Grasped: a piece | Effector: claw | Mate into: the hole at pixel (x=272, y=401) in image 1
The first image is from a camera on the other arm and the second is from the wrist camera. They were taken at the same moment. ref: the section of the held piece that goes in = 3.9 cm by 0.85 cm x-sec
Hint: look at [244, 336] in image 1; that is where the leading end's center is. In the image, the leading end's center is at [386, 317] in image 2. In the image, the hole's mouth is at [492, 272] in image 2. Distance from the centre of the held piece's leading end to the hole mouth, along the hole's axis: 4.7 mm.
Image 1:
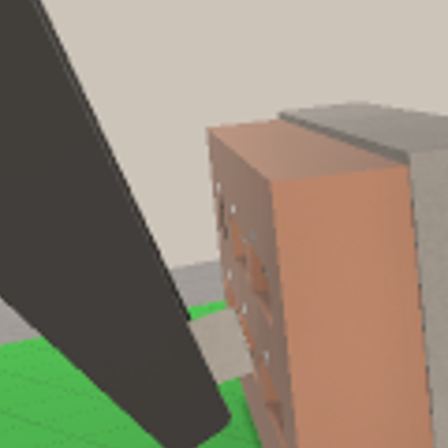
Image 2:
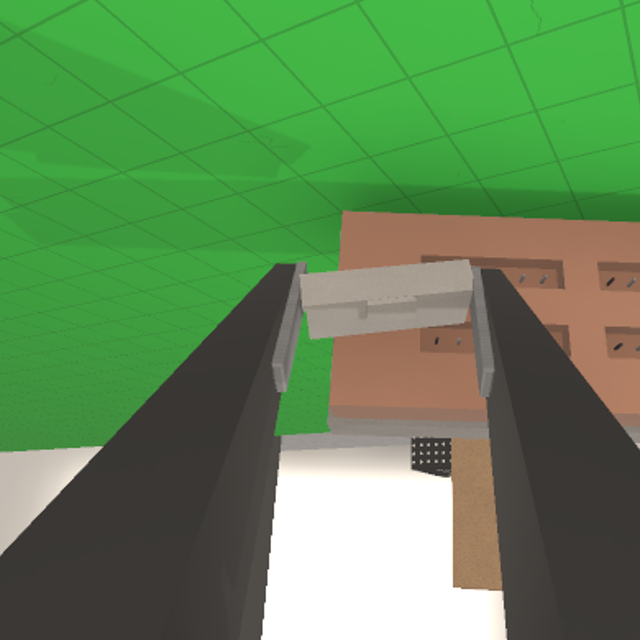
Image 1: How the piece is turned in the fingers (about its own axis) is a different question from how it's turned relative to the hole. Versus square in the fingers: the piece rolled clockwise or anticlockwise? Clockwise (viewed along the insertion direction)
Anticlockwise
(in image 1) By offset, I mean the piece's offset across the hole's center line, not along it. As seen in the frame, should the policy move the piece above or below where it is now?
Below
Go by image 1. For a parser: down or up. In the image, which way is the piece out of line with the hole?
up
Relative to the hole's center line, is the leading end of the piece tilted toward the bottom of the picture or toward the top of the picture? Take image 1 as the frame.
Up
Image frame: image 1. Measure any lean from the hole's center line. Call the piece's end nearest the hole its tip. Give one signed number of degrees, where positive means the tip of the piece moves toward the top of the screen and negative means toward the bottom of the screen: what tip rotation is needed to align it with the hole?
-12
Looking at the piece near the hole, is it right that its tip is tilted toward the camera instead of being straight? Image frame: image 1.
Yes
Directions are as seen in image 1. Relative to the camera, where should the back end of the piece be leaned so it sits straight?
Toward the camera
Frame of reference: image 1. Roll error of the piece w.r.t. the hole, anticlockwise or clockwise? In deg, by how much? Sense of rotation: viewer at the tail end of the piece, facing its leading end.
10° anticlockwise
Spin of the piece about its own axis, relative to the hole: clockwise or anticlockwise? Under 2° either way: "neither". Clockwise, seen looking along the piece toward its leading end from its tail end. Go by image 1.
Anticlockwise
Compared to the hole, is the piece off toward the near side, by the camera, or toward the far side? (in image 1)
Toward the near side, 31.2 mm.
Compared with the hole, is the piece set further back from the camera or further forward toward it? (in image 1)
Further forward
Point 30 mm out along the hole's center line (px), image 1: [81, 423]
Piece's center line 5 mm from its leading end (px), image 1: [209, 348]
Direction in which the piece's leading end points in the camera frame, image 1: [0.94, -0.32, -0.08]
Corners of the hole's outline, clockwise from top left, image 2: [421, 254], [562, 260], [565, 289], [420, 284]
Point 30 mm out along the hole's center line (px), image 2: [515, 218]
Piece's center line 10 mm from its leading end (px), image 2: [387, 295]
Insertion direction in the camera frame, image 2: [-0.04, 0.38, 0.92]
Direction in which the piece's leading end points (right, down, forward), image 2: [-0.06, 0.58, 0.81]
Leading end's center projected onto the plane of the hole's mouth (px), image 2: [386, 323]
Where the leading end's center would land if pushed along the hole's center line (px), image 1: [278, 332]
